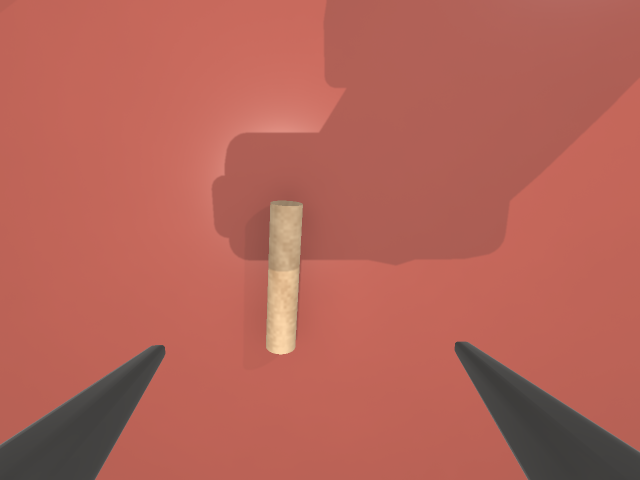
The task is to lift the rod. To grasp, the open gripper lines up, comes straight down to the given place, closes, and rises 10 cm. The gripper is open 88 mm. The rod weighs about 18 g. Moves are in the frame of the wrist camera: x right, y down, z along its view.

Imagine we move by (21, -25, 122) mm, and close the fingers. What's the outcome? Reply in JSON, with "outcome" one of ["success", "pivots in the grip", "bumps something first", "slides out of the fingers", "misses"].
{"outcome": "bumps something first"}

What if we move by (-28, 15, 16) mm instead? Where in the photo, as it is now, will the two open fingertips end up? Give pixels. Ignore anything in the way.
(103, 381) and (358, 377)

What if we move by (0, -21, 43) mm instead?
(208, 269) and (417, 267)

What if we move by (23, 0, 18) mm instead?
(252, 334) and (500, 331)

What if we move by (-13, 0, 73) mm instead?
(200, 306) and (377, 305)
